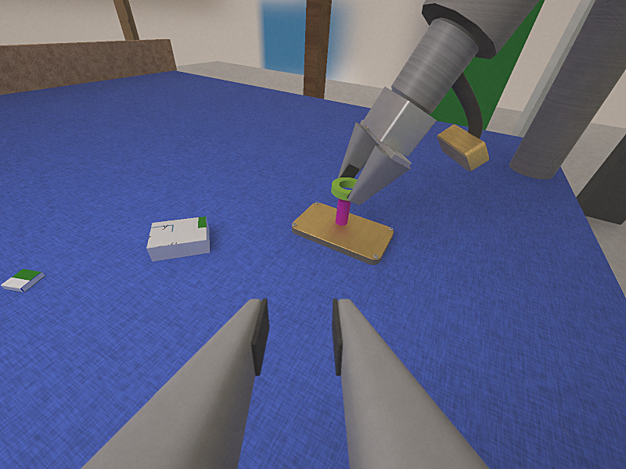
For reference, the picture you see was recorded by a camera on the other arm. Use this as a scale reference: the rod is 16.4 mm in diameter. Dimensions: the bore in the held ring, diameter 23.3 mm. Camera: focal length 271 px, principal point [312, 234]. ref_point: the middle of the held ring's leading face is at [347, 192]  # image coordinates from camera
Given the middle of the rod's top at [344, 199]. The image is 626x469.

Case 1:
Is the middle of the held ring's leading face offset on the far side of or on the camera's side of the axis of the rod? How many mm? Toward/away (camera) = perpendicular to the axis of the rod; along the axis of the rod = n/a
Unclear from this view: probably between 5.0 mm to the camera's side and 5.0 mm to the far side. A closer look or another angle would help.
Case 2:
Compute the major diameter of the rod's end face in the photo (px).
13
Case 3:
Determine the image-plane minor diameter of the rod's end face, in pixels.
7
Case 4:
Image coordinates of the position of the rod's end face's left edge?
[338, 198]
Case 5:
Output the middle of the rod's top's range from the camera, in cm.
34.8 cm
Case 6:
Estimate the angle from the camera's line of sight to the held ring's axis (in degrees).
60.5
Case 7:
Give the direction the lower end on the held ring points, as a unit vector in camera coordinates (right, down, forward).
[-0.06, 0.77, 0.63]
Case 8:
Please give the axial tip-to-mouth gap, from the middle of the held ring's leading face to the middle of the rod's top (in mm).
11.5
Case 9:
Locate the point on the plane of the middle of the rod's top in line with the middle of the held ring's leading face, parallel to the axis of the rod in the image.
[346, 200]
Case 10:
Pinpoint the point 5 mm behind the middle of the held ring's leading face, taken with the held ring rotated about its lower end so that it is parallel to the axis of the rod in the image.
[348, 188]
